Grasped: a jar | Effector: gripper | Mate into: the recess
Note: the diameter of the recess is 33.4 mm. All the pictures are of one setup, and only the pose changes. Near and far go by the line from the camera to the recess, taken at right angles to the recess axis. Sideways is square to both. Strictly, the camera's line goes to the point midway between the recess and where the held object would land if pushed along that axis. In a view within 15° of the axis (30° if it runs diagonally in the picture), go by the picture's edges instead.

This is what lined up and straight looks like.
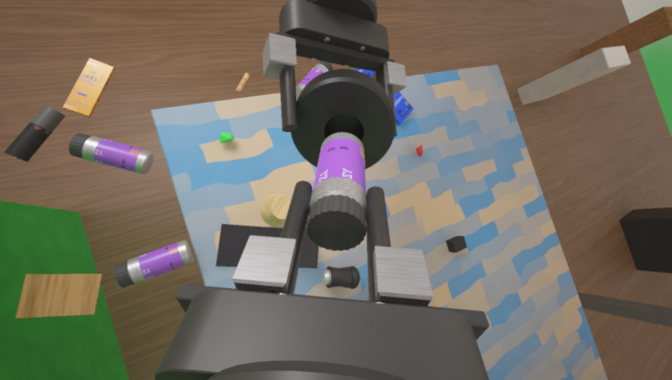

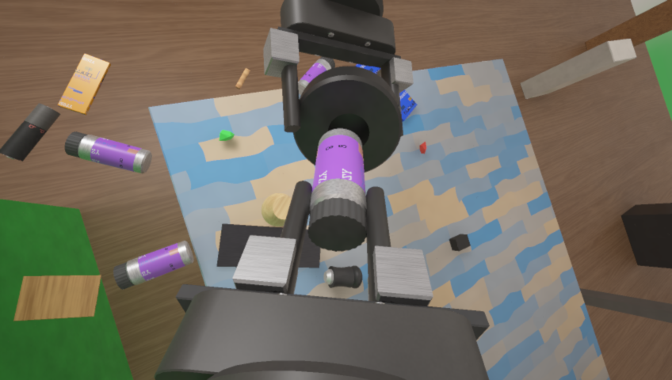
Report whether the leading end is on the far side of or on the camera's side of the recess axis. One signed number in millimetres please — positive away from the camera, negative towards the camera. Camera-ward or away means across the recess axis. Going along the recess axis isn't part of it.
0.2

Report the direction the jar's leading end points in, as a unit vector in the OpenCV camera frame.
[0.04, -0.68, 0.73]

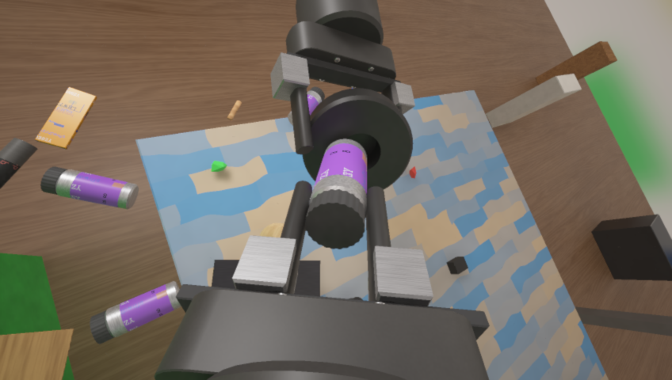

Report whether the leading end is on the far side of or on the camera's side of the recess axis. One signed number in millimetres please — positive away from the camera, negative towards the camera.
-2.6

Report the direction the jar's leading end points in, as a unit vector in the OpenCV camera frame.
[0.11, -0.53, 0.84]

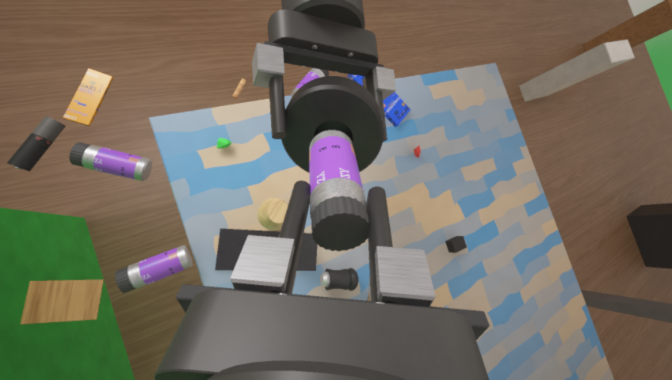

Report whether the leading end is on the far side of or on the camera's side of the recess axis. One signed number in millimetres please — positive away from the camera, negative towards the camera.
-7.5

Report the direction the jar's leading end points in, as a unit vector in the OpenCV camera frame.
[-0.07, -0.66, 0.75]

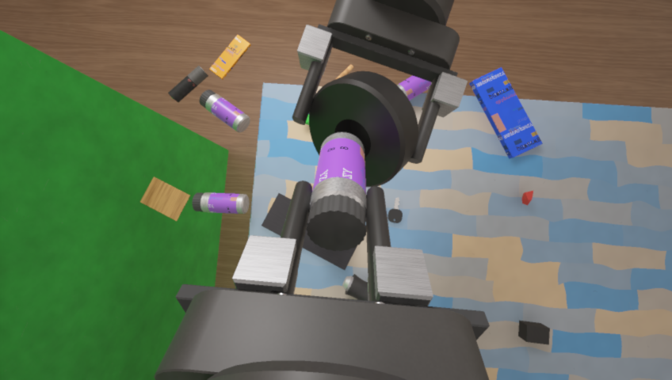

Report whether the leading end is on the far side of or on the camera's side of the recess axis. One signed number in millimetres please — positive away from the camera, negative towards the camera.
3.1

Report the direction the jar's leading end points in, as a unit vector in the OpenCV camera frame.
[0.07, -0.63, 0.78]

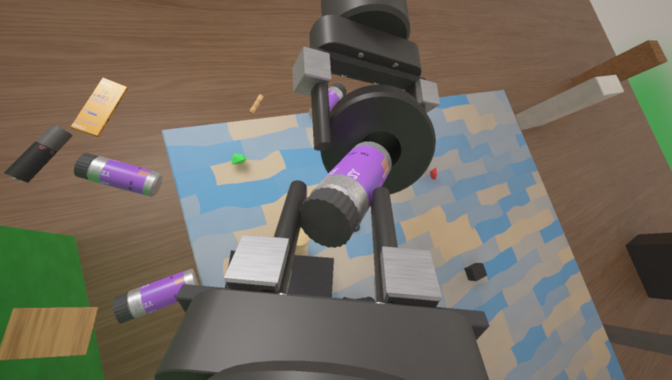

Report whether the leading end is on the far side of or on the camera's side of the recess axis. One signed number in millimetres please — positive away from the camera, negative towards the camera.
2.0

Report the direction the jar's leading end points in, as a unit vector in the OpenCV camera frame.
[0.41, -0.48, 0.77]

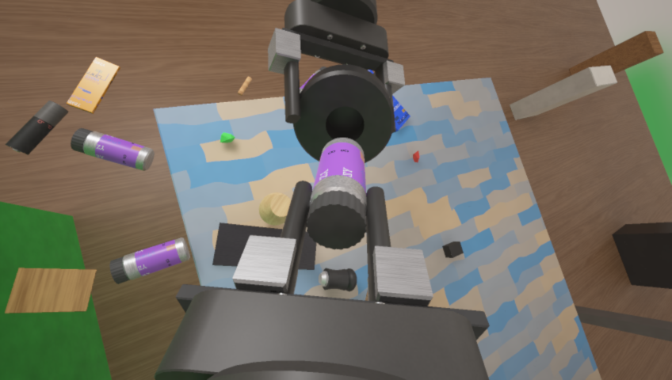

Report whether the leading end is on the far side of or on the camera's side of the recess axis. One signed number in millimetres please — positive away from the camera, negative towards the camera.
8.5

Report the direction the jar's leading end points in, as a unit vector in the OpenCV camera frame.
[0.08, -0.55, 0.83]

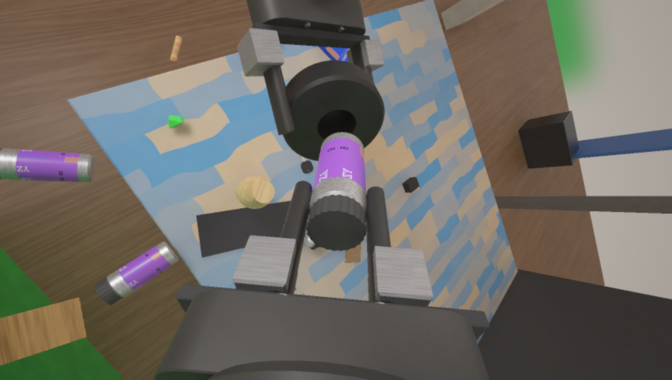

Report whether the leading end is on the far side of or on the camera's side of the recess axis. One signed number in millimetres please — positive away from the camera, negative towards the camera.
-4.9

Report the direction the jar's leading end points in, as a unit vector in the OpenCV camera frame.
[0.07, -0.63, 0.78]
